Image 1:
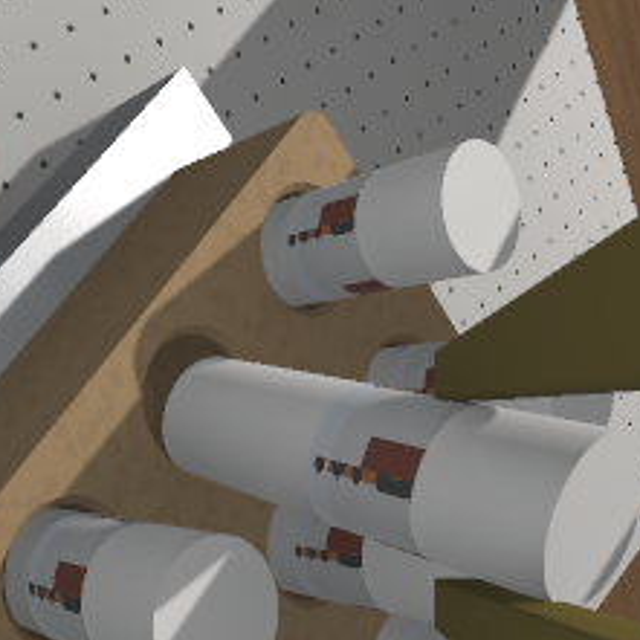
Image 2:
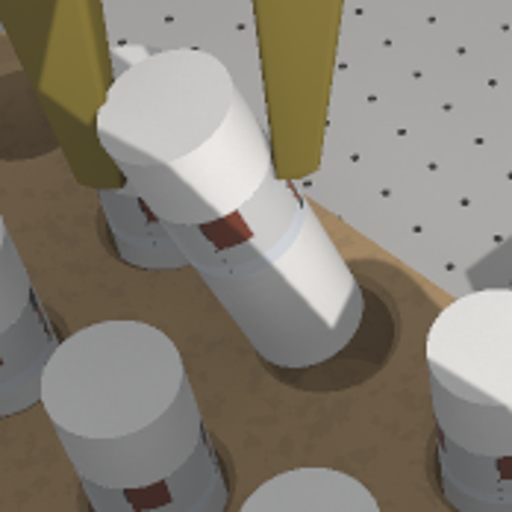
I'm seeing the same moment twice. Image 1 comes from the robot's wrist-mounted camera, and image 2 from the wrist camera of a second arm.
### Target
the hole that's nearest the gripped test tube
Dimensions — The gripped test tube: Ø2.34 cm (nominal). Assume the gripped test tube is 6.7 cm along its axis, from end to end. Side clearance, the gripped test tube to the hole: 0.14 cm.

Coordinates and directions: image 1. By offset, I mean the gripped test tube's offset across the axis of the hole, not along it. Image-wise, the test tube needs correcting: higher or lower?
Higher
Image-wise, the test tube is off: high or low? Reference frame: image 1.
Low
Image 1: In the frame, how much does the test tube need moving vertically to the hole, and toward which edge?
3.4 mm, toward the top edge
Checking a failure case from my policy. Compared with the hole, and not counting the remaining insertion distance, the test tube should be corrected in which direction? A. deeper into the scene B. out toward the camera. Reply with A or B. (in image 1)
A
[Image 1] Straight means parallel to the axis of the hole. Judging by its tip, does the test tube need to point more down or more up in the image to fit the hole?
down
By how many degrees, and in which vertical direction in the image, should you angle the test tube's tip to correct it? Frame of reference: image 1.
12.7° down
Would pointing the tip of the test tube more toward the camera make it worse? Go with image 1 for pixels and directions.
Yes
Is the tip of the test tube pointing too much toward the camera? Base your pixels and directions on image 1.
Yes
